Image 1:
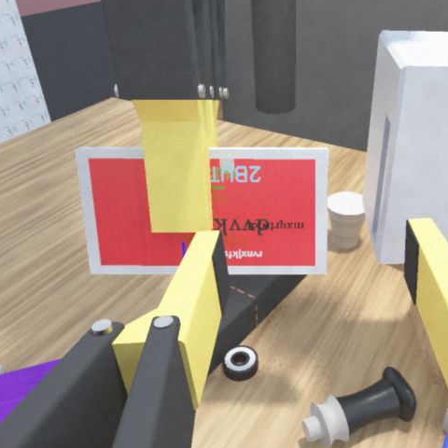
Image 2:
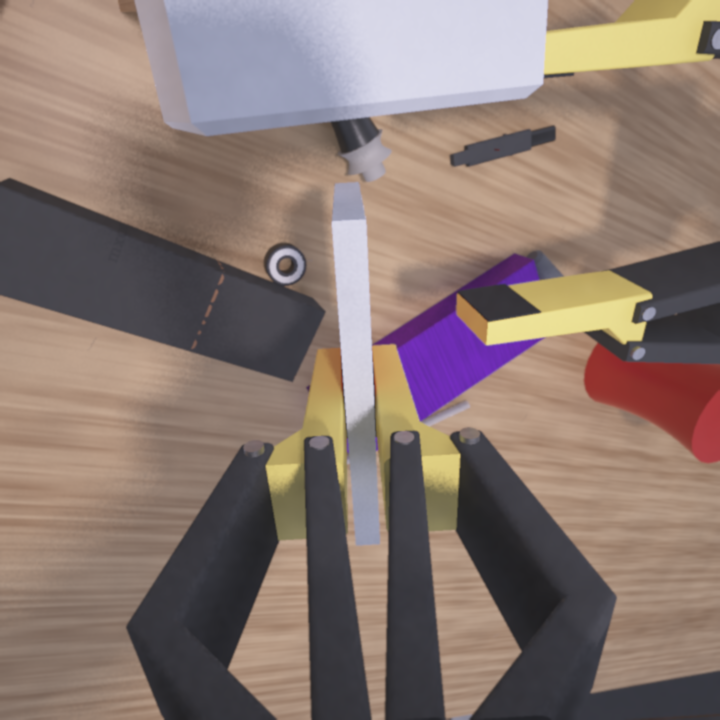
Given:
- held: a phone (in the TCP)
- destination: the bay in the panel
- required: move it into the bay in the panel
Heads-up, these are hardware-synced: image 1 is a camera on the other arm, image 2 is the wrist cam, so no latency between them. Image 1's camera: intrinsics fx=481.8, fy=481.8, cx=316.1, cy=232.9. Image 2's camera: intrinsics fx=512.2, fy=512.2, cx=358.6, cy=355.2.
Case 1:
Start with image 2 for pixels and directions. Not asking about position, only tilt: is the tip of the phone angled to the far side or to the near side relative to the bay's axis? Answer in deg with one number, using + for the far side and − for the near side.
-1
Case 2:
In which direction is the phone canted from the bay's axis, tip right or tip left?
Right
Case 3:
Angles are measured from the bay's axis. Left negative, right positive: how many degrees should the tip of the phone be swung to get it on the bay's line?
-3°
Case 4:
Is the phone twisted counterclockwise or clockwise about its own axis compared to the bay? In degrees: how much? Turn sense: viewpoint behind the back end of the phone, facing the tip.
20 degrees counterclockwise
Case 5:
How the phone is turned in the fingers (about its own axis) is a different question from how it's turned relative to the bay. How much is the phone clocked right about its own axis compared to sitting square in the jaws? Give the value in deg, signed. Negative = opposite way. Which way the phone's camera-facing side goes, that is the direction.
0
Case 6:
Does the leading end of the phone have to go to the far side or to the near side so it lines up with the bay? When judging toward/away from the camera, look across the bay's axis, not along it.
Near side
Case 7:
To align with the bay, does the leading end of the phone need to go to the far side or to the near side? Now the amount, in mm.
13.3 mm to the near side
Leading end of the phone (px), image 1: (327, 212)
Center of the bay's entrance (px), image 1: (380, 183)
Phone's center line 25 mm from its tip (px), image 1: (268, 211)
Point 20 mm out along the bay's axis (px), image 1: (332, 182)
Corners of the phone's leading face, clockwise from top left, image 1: (327, 147), (328, 149), (326, 274), (326, 268)
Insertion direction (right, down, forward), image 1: [1.00, 0.00, 0.06]
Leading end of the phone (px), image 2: (347, 198)
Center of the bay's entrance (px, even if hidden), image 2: (354, 110)
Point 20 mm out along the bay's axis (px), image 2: (362, 199)
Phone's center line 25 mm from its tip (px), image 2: (352, 285)
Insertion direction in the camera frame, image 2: [-0.09, -0.89, -0.45]
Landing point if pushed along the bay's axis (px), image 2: (338, 110)
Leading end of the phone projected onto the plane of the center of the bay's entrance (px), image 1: (377, 212)
